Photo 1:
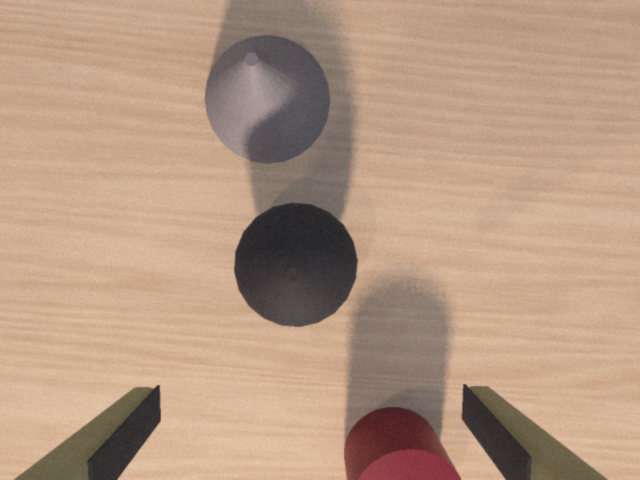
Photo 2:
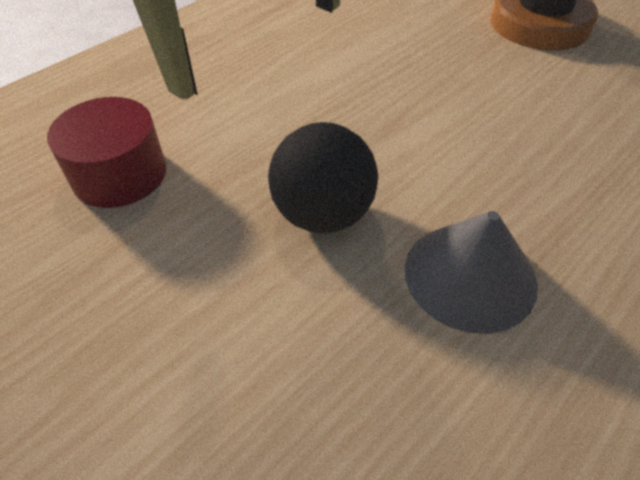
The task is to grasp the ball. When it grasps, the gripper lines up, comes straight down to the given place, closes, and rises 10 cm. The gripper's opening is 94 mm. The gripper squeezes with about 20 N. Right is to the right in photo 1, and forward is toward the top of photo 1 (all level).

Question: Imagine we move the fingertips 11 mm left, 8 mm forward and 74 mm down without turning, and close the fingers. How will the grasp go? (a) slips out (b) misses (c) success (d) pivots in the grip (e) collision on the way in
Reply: a
